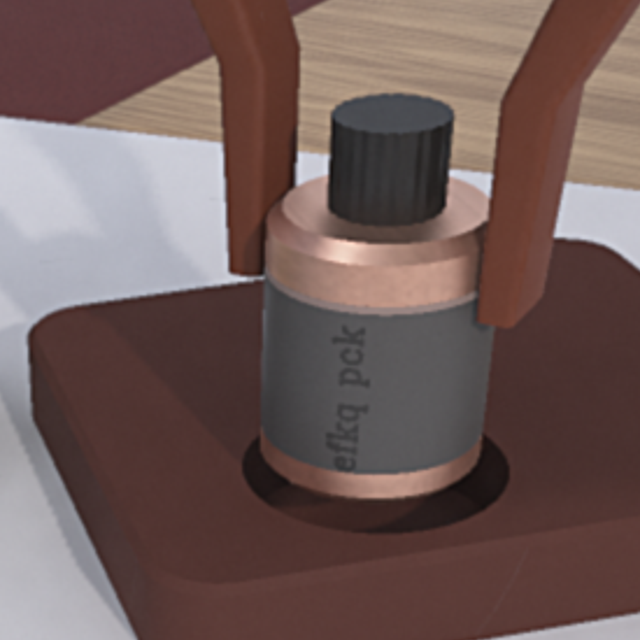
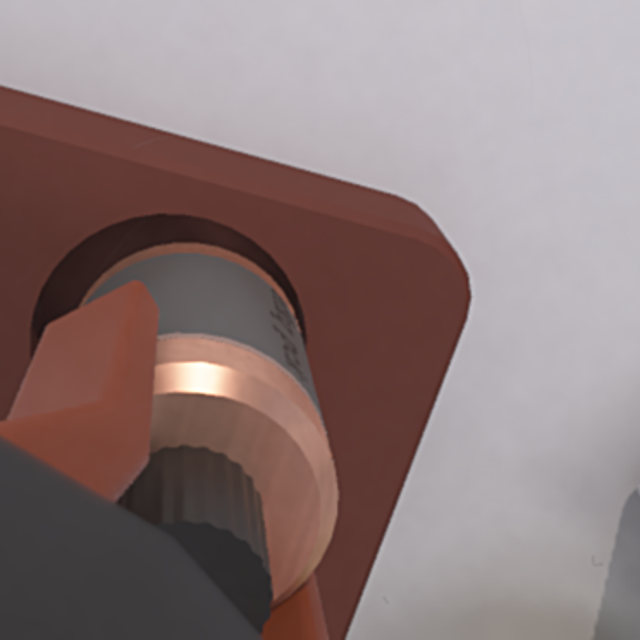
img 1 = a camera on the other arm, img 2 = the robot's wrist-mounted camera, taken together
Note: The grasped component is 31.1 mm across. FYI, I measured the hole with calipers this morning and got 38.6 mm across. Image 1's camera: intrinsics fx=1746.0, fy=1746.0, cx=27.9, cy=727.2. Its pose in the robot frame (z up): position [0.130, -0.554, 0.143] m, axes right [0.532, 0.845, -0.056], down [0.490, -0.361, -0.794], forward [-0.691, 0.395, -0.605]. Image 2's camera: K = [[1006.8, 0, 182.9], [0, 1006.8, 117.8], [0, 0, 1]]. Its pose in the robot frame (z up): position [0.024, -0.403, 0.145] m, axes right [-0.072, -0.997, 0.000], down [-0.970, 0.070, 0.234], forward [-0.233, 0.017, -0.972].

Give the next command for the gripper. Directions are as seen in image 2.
It's lined up and straight, so slide it straight in.
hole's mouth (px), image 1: (374, 465)
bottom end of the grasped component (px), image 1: (368, 456)
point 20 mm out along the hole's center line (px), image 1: (383, 338)
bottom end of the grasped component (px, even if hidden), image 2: (185, 345)
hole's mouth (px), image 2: (168, 345)
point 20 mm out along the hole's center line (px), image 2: (165, 420)
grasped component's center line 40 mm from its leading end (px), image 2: (185, 531)
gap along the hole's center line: 2.9 mm
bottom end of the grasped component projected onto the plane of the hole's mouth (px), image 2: (185, 335)
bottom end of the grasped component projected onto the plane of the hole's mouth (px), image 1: (366, 474)
